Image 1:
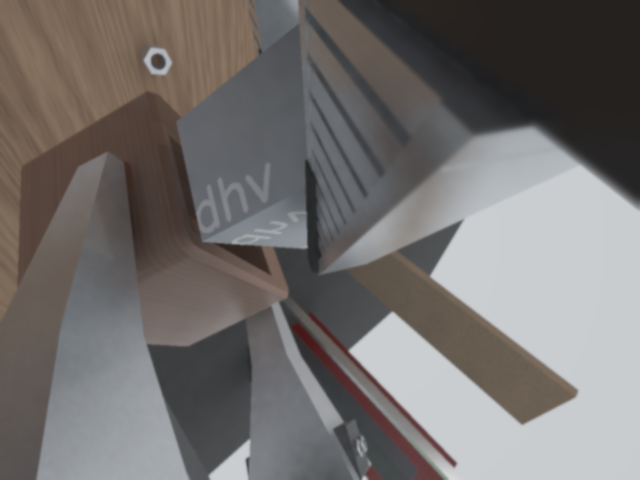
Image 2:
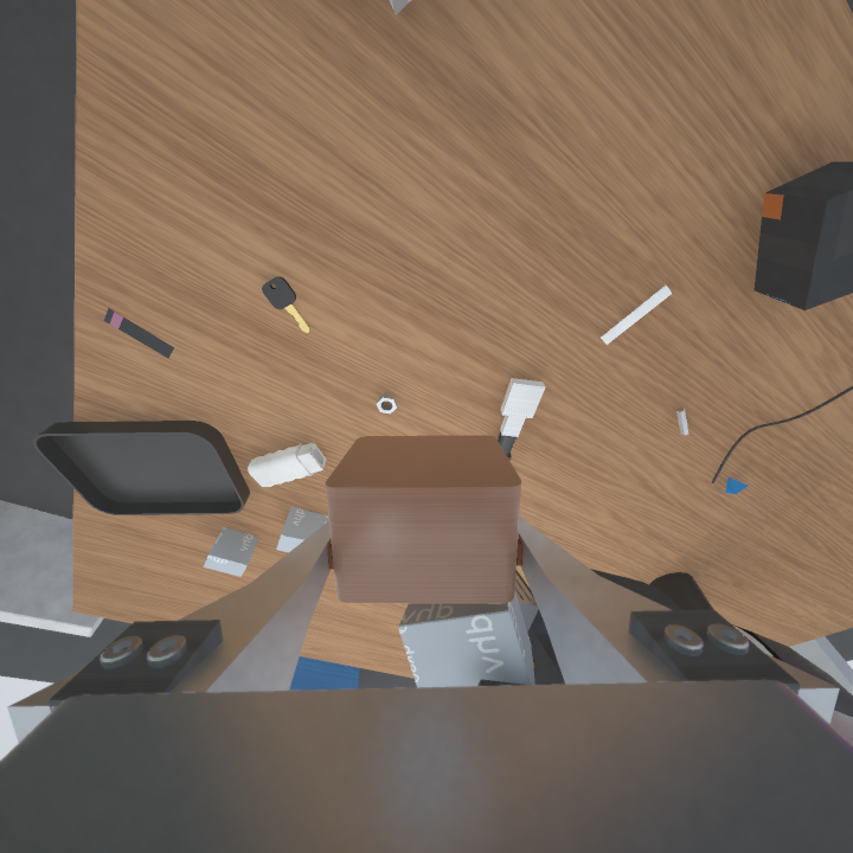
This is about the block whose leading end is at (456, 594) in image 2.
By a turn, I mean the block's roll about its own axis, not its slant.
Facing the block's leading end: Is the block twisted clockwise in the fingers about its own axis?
Yes
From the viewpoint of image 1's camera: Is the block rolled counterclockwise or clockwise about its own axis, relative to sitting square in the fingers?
Counterclockwise
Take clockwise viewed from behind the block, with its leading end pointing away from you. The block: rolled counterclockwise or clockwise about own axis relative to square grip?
Counterclockwise
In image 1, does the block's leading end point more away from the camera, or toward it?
Away
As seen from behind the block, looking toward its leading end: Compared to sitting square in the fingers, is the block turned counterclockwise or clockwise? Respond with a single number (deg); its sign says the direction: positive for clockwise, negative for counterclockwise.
-21.6
